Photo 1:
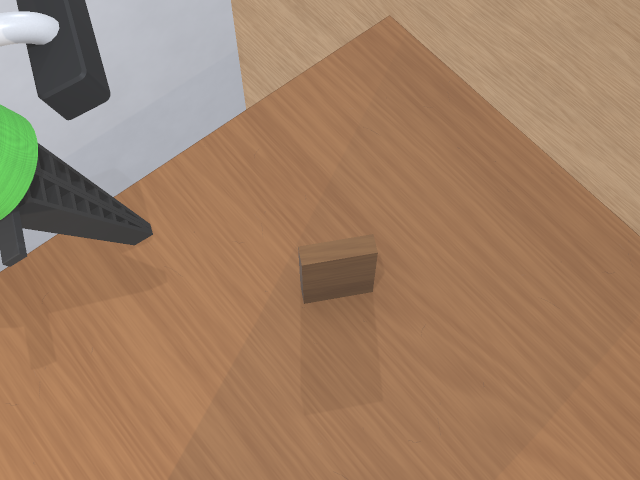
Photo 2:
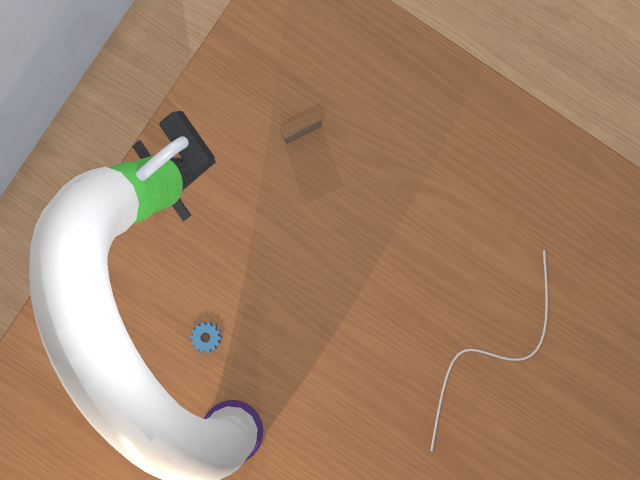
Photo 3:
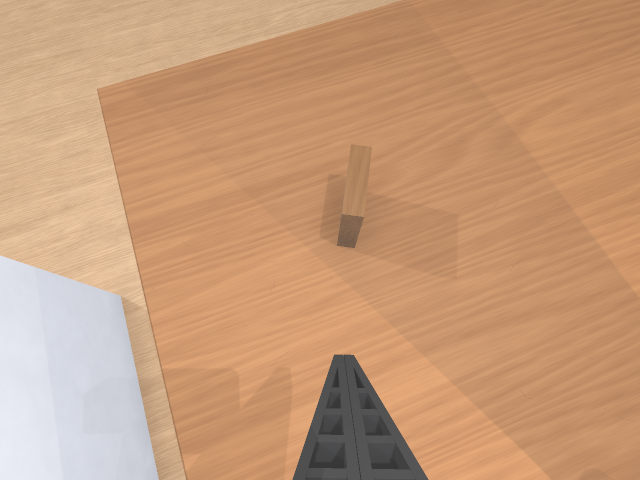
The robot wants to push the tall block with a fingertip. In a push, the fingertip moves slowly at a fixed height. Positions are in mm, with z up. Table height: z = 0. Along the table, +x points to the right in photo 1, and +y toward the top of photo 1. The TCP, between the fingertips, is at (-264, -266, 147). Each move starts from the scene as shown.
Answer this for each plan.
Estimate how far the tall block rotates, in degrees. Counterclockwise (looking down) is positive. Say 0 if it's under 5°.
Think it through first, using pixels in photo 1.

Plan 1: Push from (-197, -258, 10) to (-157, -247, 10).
Center of mass: (337, 270)
Path: (259, 304) to (309, 291)
The line of the push goes through the center of mass.
That leaves almost no lever to turn it.
Answer: 0

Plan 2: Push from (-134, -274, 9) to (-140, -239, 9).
Center of mass: (337, 270)
Path: (337, 323) to (329, 283)
Looking along the push, its line passes 6 mm left of the center of mass.
Pushing on the left turns it clockwise.
Answer: -20

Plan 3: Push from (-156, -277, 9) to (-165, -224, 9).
Center of mass: (337, 270)
Path: (310, 327) to (298, 267)
Looking along the push, its line passes 28 mm left of the center of mass.
Pushing on the left turns it clockwise.
Answer: -48

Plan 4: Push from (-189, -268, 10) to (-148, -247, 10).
Center of mass: (337, 270)
Path: (268, 316) to (319, 292)
The line of the push goes through the center of mass.
That leaves almost no lever to turn it.
Answer: 0

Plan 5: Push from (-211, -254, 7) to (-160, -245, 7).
Center of mass: (337, 270)
Path: (242, 301) to (305, 290)
The line of the push goes through the center of mass.
That leaves almost no lever to turn it.
Answer: 0

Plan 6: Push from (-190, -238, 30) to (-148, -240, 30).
Center of mass: (337, 270)
Path: (266, 271) to (319, 273)
The line of the push goes through the center of mass.
That leaves almost no lever to turn it.
Answer: 0
